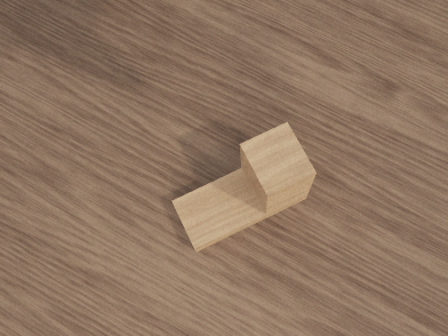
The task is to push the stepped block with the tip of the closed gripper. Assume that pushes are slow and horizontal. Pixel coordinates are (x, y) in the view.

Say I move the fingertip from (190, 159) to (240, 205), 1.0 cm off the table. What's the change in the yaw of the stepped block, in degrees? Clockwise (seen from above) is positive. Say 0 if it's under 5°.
-33
